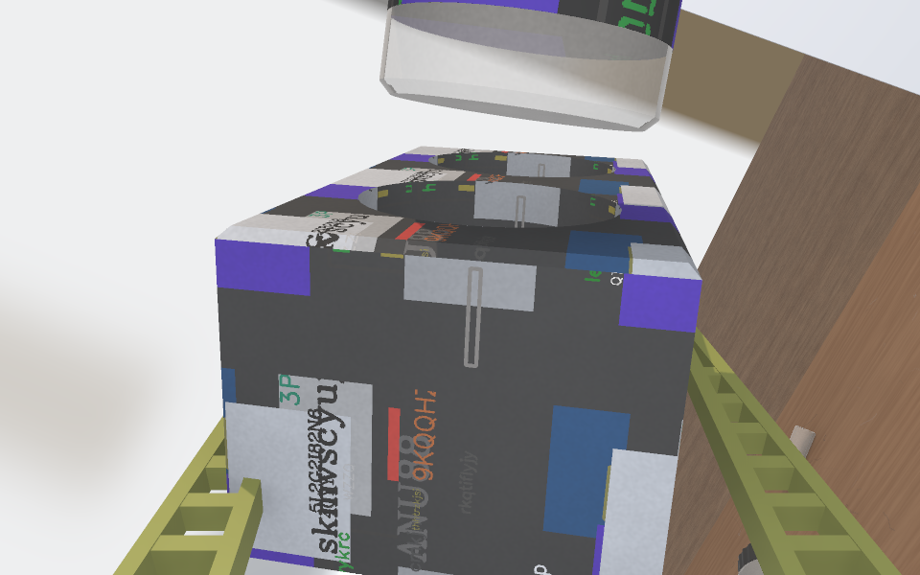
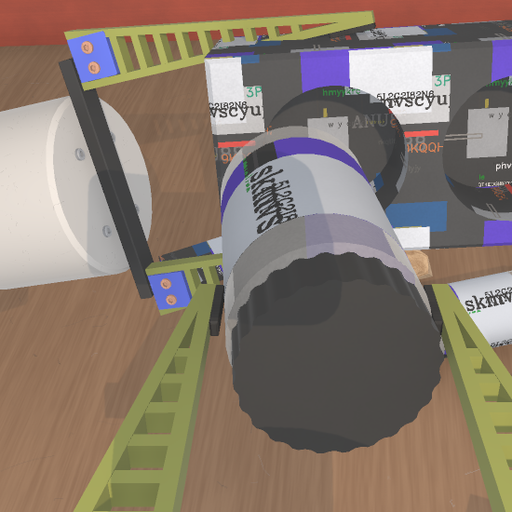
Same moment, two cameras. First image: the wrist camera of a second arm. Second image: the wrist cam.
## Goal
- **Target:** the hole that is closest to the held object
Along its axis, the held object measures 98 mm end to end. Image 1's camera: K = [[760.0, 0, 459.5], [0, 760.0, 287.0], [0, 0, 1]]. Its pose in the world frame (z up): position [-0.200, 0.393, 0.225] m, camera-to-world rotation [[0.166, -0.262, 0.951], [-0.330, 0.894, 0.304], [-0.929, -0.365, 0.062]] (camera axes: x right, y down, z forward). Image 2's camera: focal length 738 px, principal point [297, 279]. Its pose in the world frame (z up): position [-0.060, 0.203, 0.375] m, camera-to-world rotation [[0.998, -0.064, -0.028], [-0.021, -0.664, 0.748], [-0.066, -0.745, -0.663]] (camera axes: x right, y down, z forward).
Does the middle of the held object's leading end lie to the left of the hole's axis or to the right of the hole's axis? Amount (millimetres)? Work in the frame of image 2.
Left, 14.2 mm
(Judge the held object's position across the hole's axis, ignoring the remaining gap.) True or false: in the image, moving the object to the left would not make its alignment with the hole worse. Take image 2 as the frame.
False
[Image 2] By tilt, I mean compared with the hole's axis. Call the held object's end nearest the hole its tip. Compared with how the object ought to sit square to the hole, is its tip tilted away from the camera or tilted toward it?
Toward it
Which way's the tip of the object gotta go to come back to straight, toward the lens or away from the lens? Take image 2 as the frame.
Away
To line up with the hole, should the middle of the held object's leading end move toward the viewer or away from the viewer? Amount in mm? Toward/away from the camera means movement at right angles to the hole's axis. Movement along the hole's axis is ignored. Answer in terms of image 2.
Toward, 5.9 mm
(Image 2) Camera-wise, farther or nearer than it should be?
Farther
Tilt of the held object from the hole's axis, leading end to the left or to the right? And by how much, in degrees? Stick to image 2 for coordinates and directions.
Left, 6°
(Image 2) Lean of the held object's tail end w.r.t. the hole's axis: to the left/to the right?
Right
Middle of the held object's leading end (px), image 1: [516, 113]
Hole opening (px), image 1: [489, 200]
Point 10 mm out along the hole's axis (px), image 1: [492, 148]
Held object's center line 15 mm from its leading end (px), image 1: [530, 22]
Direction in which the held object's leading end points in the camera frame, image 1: [-0.14, 0.97, 0.19]
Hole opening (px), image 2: [334, 160]
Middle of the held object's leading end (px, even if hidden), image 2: [293, 195]
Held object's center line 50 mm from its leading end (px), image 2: [311, 266]
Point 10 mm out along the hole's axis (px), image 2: [335, 169]
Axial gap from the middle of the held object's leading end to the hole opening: 17.8 mm
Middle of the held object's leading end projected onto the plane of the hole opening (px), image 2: [293, 179]
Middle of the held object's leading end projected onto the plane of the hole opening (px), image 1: [510, 215]
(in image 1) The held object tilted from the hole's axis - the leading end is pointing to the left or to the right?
Left
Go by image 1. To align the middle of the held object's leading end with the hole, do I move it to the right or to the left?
Left
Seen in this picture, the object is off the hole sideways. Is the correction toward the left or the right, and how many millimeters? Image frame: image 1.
Toward the left, 4.0 mm
